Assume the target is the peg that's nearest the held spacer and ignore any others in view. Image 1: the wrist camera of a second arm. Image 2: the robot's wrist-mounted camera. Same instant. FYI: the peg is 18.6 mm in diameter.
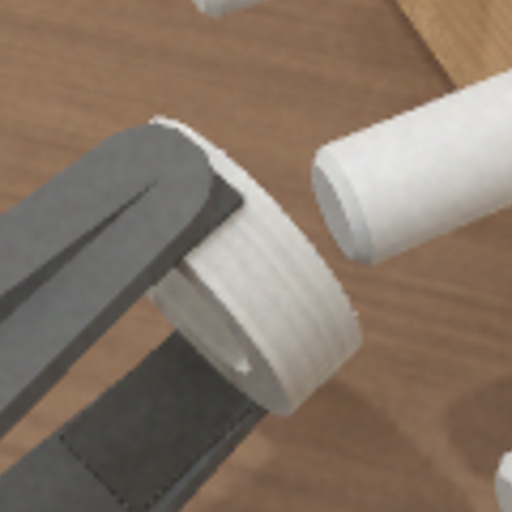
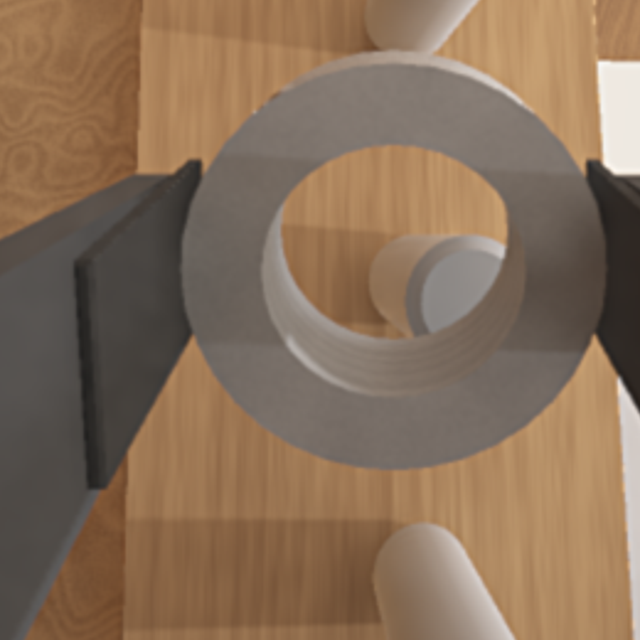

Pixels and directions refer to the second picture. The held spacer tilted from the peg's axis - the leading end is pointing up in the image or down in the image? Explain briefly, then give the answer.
Leading end at (393, 232)
10 mm back along its center line: (393, 259)
If it were straight, that would be at (405, 232)
The difference has a component of 27.0 px down in the image
At about 8.74 px/mm, that's 27.0 / 8.74 = 3.1 mm
Its back end leans asin(3.1 / 10) = 18° that way, so its leading end points up in the image
So: Up

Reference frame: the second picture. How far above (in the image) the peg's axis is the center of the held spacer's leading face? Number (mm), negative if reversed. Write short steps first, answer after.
Leading end at (393, 232), peg at (473, 302)
Gap along the axis ≈ 9.2 mm
Pushed straight on, it lands at (385, 232)
Its miss has a component of 70.1 px up in the image
Scale that way ≈ 7.31 px/mm
Offset = 70.1 / 7.31 = 9.6 mm
So: 9.6

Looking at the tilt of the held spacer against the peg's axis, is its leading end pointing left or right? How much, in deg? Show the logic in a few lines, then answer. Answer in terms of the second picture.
Leading end at (393, 232)
10 mm back along its center line: (393, 259)
If it were straight, that would be at (405, 232)
The difference has a component of 10.6 px left
At about 8.51 px/mm, that's 10.6 / 8.51 = 1.2 mm
Its back end leans asin(1.2 / 10) = 7° that way, so its leading end points right
So: Right, 7°

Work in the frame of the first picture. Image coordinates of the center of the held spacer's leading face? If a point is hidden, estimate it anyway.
(254, 234)

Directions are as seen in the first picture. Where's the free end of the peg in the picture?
(332, 211)

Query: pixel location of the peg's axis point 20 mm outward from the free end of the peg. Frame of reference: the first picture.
(205, 265)

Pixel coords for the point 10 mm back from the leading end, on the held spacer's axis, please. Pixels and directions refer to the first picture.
(206, 278)

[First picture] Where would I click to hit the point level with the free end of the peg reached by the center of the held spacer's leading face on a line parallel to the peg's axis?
(309, 212)
